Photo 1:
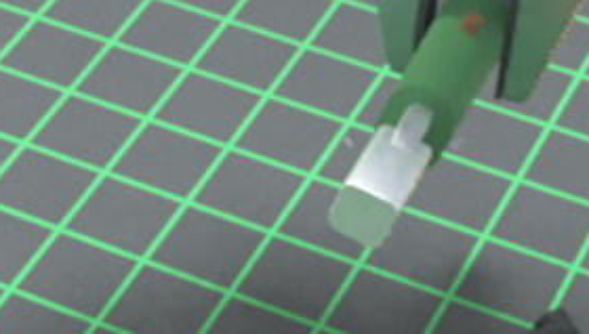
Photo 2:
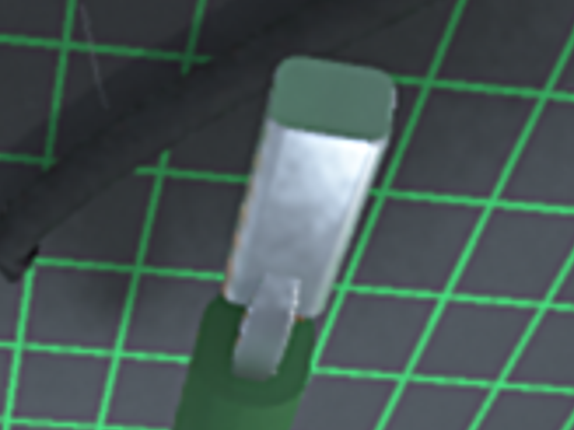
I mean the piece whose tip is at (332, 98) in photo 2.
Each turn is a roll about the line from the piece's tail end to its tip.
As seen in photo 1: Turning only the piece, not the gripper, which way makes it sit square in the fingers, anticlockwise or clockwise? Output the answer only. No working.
anticlockwise

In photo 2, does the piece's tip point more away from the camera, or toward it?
toward

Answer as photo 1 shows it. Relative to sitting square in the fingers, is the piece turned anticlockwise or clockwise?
clockwise
